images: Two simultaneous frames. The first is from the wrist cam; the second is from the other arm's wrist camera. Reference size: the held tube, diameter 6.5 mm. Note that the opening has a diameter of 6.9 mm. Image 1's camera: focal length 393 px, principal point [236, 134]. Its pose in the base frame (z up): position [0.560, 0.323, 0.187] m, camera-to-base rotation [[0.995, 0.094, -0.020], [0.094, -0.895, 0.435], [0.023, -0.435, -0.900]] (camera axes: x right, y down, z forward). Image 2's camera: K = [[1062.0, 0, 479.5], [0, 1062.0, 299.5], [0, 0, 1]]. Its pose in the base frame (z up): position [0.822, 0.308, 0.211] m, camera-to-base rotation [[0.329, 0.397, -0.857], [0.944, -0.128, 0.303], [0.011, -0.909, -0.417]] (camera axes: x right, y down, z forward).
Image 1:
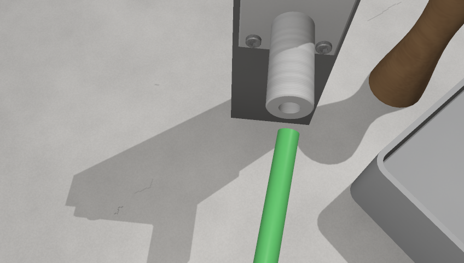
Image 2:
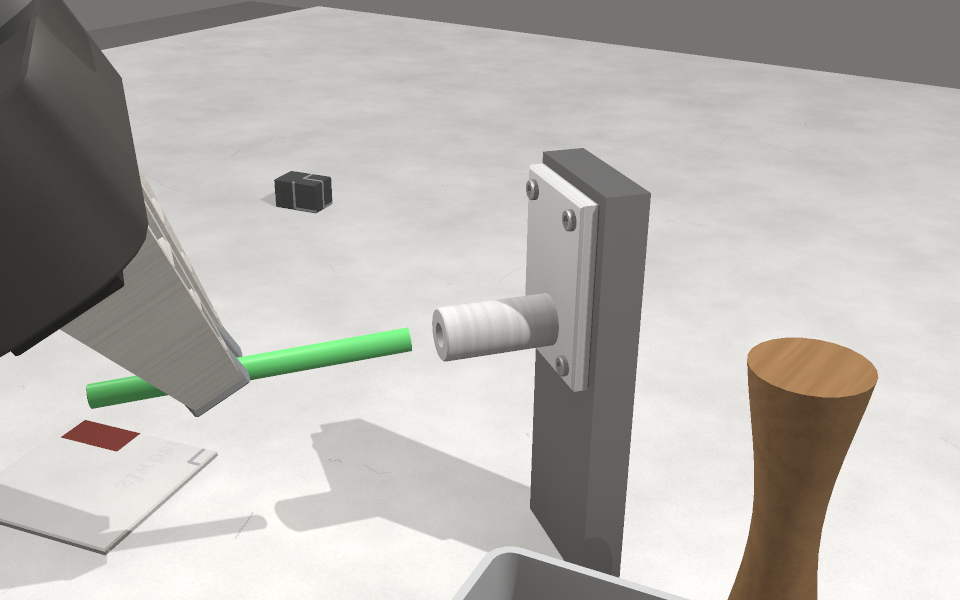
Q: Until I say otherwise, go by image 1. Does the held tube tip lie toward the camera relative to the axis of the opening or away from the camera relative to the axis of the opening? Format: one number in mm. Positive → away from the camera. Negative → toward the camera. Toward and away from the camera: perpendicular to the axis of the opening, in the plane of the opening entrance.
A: 0
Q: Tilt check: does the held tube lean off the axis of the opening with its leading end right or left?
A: Right
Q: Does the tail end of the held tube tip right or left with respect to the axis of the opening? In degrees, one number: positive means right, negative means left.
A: -7.1
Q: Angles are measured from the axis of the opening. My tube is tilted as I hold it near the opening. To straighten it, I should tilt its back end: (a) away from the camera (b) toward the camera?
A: b
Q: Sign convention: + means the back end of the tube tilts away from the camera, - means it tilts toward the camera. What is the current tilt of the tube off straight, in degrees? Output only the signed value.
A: +4.8
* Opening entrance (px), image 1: [289, 108]
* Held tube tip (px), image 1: [288, 132]
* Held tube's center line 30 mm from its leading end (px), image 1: [270, 232]
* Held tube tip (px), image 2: [409, 339]
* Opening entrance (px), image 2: [439, 334]
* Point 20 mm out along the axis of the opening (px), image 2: [368, 345]
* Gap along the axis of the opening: 8 mm
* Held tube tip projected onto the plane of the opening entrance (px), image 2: [439, 334]
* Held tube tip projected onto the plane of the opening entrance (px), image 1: [289, 108]
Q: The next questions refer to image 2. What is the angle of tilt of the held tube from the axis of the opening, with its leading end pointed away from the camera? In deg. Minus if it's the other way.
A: -8.4
